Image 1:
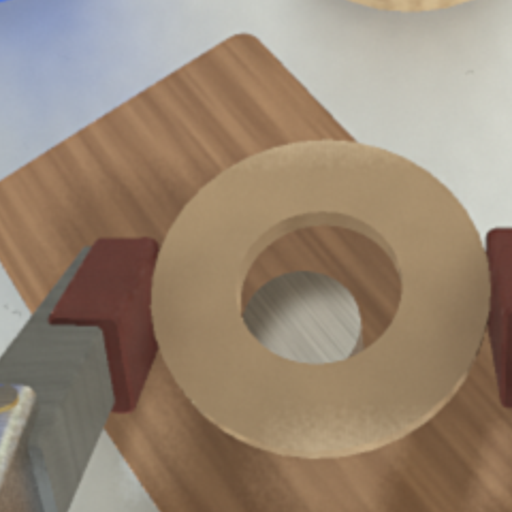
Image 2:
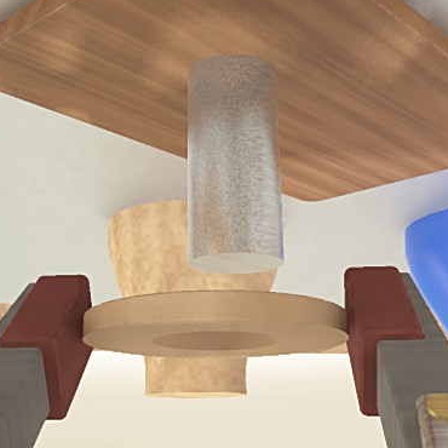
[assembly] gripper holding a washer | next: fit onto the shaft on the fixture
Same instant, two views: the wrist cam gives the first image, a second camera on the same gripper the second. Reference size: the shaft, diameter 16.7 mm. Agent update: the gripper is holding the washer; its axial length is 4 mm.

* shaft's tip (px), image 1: (300, 324)
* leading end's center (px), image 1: (321, 297)
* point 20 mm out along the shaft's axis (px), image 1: (284, 260)
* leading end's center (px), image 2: (215, 317)
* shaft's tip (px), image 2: (235, 263)
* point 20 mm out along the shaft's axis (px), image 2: (238, 384)
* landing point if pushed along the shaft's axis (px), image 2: (214, 264)
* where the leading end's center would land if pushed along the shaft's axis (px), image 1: (326, 323)

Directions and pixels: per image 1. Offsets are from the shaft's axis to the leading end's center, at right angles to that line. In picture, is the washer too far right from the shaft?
Yes

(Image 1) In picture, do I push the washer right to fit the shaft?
No

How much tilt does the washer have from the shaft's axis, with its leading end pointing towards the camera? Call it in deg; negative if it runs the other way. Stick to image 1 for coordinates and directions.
-1

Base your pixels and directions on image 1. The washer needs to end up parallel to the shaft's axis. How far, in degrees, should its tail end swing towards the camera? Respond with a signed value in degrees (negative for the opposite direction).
-1

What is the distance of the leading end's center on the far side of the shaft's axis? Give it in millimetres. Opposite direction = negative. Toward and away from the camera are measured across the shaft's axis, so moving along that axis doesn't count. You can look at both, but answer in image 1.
-1

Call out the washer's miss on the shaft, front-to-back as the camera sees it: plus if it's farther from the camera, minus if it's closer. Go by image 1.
-1 mm
